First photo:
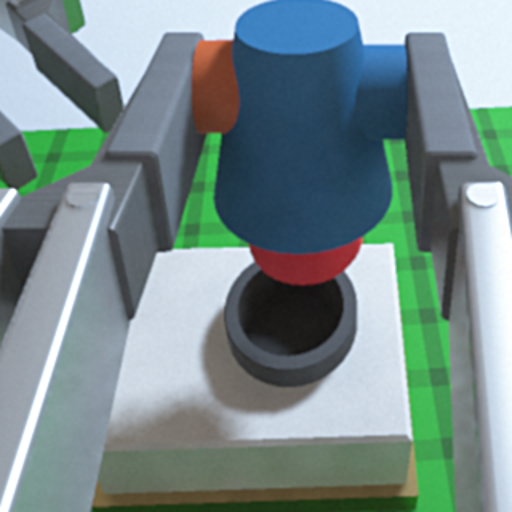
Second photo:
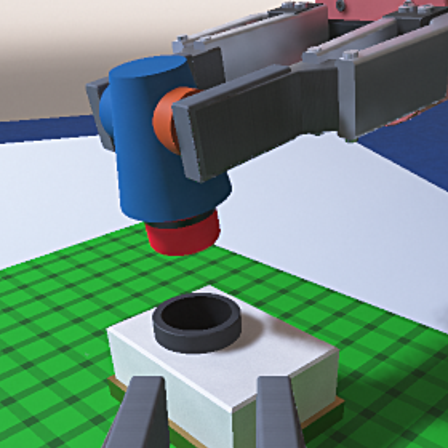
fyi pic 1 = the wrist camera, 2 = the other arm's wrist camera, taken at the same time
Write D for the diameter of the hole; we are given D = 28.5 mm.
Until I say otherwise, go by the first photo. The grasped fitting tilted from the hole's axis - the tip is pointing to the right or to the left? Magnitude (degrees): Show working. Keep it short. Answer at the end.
Tip at (305, 241)
50 mm back along its center line: (298, 62)
If it were straight, that would be at (296, 84)
The difference has a component of 4.0 px to the right
At about 5.0 px/mm, that's 4.0 / 5.0 = 0.8 mm
Its back end leans asin(0.8 / 50) = 1° that way, so its tip points to the left
So: Left, 1 degree
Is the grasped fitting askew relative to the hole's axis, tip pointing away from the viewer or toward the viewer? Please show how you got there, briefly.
Tip at (305, 241)
50 mm back along its center line: (298, 62)
If it were straight, that would be at (296, 84)
The difference has a component of 23.1 px away from the viewer
At about 3.2 px/mm, that's 23.1 / 3.2 = 7.2 mm
Its back end leans asin(7.2 / 50) = 8° that way, so its tip points toward the viewer
So: Toward
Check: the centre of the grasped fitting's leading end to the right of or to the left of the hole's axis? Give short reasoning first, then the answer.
Tip at (305, 241), hole at (291, 304)
Gap along the axis ≈ 29.2 mm
Pushed straight in, it lands at (309, 309)
Its miss has a component of 18.3 px to the right
Scale that way ≈ 3.77 px/mm
Offset = 18.3 / 3.77 = 4.9 mm
So: Right
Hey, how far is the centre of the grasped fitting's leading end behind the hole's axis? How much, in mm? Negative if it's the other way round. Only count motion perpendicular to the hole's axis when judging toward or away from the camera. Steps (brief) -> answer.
The first photo: tip at (305, 241), hole at (291, 304)
The second photo: tip at (185, 238), hole at (196, 312)
Let g be the gap along the axis, d the offset away from the first photo's camera, and s the offset to the right in the first photo
s ≈ 4.8 mm
In the first photo it looks 13.6 mm out along the axis: 0.53 g + 0.85 d - 0.02 s = 13.6
In the second photo it looks 28.0 mm out along the axis: 0.88 g - 0.32 d + 0.36 s = 28.0
Solving: g = 29.1 mm, d = -2.0 mm
So: -2.0
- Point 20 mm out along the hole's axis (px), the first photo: (287, 259)
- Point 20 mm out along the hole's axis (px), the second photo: (192, 266)
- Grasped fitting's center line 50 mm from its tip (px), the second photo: (154, 97)
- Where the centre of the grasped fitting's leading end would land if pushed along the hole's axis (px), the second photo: (191, 307)
